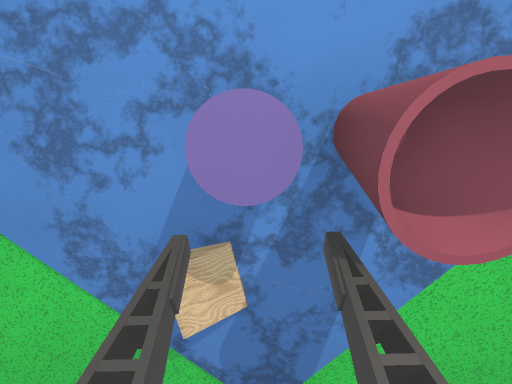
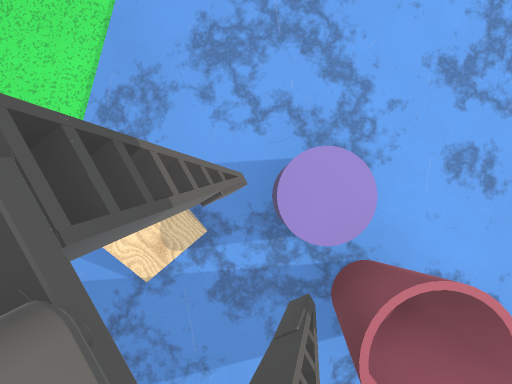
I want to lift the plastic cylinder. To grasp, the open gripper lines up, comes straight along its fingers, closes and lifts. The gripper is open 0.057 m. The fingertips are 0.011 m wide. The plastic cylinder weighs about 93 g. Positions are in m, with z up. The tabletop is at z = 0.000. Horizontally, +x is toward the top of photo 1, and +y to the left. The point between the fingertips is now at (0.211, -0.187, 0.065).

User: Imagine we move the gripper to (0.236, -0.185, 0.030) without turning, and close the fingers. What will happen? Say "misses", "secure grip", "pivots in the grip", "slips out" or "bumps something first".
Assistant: secure grip

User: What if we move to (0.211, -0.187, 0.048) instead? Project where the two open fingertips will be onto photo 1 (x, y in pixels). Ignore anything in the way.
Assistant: (196, 226) and (316, 224)

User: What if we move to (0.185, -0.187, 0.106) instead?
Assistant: (169, 378) and (346, 374)

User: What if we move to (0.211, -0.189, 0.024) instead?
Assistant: (206, 207) and (309, 205)
